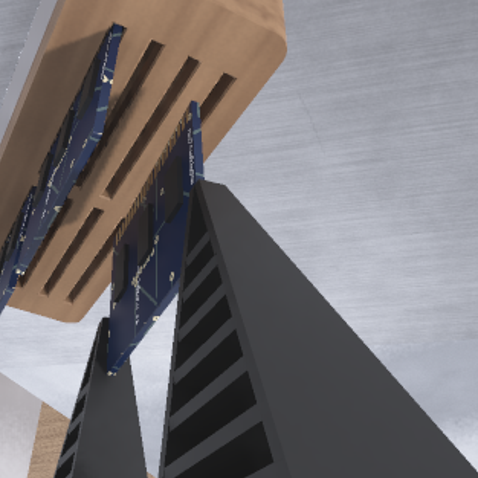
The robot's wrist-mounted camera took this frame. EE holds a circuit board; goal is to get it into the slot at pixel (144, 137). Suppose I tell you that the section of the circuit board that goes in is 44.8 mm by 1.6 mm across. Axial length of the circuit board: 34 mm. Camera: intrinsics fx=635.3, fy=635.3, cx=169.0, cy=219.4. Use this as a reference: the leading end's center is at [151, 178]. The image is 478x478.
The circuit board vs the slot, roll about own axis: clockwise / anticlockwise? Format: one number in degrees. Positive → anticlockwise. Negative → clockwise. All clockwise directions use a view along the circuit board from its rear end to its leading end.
4
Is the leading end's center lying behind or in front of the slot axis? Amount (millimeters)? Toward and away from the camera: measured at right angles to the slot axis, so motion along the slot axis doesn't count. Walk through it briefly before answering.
Leading end at [151, 178], slot at [144, 137]
Gap along the axis ≈ 10.1 mm
Pushed straight in, it lands at [154, 144]
Its miss has a component of 5.9 px away from the viewer
Scale that way ≈ 3.36 px/mm
Offset = 5.9 / 3.36 = 1.8 mm
Answer: behind, 1.8 mm
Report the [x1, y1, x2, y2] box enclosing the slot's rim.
[101, 57, 199, 199]
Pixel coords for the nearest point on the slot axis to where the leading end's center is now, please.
[140, 170]
